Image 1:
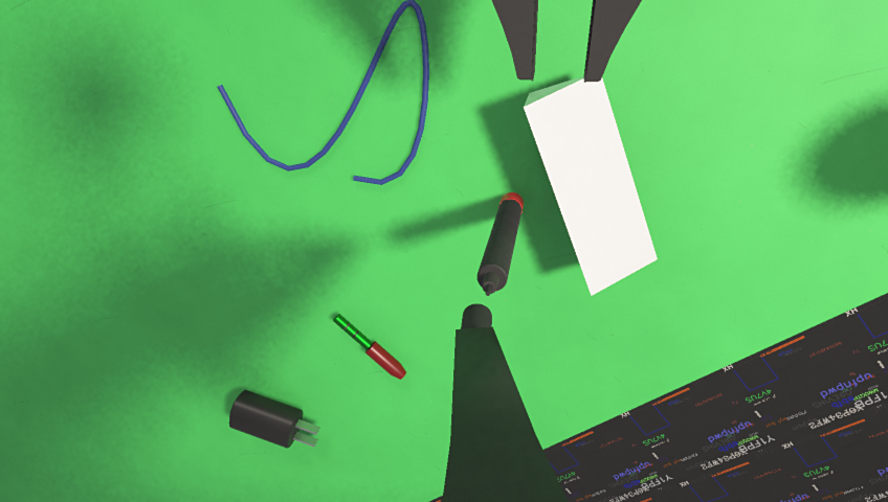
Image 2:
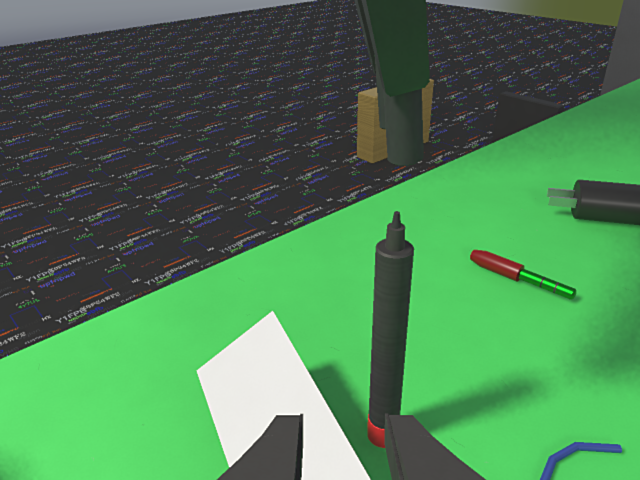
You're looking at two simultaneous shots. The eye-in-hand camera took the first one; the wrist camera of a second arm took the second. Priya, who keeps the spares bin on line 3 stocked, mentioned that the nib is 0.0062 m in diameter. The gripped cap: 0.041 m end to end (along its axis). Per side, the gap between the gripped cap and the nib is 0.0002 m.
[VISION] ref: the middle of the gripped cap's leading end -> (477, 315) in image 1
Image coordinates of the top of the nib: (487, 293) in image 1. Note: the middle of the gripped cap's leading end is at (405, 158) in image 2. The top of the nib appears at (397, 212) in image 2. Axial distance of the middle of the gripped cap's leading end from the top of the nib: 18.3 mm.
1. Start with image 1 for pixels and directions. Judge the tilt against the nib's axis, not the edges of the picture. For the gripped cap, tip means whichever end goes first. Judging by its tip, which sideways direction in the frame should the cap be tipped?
Right
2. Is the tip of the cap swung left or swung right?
It's swung left.
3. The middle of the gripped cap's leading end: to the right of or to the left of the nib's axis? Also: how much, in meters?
left, 0.0015 m
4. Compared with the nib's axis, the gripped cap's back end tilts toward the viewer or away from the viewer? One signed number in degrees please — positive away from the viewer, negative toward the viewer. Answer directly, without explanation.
-2
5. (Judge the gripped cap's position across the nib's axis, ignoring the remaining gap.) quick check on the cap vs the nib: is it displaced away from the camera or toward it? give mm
toward the camera, 1.2 mm
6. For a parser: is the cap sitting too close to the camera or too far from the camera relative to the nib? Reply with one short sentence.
It is too close to the camera.
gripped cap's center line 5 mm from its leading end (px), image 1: (476, 323)
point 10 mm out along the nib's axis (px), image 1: (484, 307)
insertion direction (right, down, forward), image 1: [0.20, -0.41, 0.89]
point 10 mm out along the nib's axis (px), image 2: (398, 182)
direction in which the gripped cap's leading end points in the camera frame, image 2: [0.12, 0.84, 0.52]
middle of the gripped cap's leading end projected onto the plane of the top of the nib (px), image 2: (401, 214)
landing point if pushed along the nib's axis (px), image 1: (484, 290)
